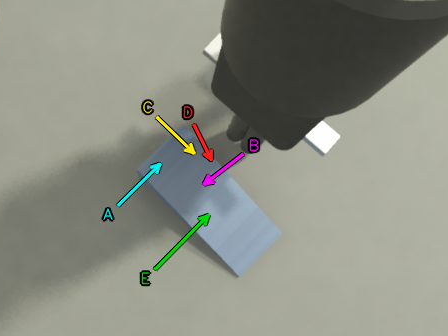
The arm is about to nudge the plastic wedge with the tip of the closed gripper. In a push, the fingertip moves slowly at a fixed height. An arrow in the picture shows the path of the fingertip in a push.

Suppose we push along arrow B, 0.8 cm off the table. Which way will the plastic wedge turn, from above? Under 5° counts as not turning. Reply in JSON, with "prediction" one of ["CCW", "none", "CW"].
{"prediction": "none"}

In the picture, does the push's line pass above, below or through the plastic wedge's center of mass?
Through it

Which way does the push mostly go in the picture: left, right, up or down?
left

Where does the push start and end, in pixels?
From (242, 154) to (204, 183)
